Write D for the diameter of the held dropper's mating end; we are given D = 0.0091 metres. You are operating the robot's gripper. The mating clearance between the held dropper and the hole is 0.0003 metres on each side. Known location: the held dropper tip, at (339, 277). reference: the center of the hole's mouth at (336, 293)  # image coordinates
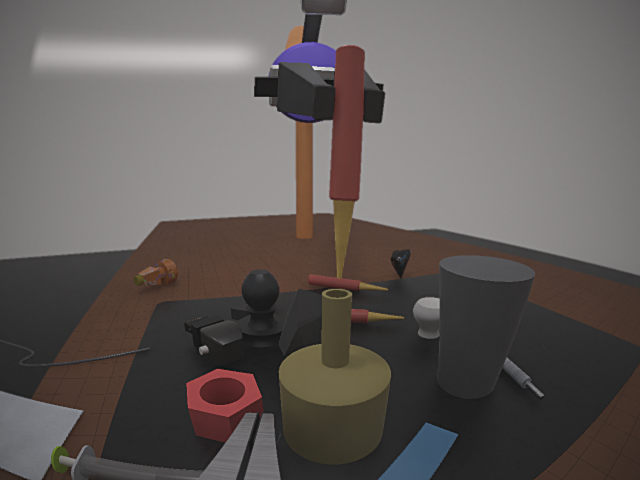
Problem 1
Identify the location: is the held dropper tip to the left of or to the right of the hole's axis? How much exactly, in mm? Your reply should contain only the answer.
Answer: Right, 1 mm
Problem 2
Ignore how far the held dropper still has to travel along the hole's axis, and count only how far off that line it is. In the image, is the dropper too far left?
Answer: No
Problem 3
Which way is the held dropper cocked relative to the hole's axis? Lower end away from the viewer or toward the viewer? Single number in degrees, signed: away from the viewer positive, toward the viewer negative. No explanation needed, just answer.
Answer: -1.5
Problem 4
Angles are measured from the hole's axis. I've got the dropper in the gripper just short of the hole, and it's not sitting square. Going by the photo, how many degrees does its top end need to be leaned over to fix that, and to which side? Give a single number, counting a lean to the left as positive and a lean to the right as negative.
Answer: 2.5°
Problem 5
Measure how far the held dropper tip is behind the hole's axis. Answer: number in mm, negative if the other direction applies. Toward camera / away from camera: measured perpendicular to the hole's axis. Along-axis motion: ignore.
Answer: 2
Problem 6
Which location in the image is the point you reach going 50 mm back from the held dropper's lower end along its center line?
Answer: (346, 159)
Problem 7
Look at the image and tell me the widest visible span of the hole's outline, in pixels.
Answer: 23 px
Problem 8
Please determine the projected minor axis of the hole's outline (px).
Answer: 8 px
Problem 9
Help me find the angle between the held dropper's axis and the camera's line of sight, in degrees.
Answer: 74.2°
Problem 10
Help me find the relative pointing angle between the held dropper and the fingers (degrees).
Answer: 67.0°
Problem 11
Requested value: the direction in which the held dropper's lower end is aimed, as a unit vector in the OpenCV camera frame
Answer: [-0.05, 0.99, 0.16]
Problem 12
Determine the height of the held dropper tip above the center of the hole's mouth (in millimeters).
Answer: 7 mm
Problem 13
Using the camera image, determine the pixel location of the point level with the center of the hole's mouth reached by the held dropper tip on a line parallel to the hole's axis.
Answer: (339, 292)
